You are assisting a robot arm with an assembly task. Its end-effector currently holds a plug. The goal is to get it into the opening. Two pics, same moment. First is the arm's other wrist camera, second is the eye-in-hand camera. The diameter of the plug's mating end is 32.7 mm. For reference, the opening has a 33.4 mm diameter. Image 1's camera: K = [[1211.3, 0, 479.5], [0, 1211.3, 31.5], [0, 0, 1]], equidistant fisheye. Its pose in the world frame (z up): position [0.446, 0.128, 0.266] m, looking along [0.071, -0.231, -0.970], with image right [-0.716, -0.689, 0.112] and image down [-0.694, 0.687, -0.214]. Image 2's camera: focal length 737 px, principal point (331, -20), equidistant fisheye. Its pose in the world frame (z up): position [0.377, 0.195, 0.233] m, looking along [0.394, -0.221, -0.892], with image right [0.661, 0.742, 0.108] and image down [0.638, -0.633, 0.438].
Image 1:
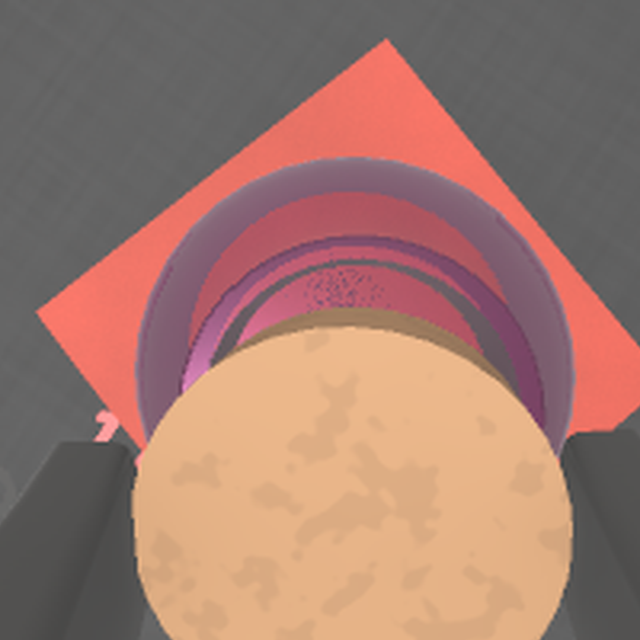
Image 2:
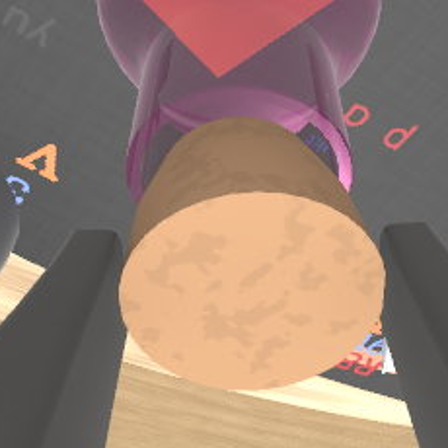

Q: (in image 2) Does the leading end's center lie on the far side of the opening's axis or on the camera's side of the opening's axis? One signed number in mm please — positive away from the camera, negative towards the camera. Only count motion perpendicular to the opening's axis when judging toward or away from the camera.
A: -1.9
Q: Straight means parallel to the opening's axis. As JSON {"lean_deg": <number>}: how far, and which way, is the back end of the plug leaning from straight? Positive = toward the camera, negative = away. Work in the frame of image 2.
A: {"lean_deg": 10}
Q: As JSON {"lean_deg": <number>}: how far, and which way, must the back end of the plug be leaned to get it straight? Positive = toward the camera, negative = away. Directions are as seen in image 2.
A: {"lean_deg": -10}
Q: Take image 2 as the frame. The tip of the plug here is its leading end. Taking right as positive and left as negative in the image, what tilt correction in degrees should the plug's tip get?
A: 3°
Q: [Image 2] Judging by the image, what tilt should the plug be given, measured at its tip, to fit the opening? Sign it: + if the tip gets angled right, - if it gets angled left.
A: 3°
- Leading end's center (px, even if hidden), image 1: (363, 440)
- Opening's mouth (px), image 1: (361, 418)
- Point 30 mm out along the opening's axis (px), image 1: (367, 456)
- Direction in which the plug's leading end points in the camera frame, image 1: [-0.06, 0.05, 1.00]
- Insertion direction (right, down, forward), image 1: [-0.11, 0.21, 0.97]
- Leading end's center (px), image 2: (239, 188)
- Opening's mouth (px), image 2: (239, 181)
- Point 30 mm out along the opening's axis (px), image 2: (243, 323)
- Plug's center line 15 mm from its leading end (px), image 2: (246, 243)
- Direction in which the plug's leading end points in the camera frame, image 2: [-0.17, -0.28, 0.94]
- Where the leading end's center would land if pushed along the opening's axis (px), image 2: (239, 172)
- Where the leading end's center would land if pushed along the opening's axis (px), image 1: (362, 436)
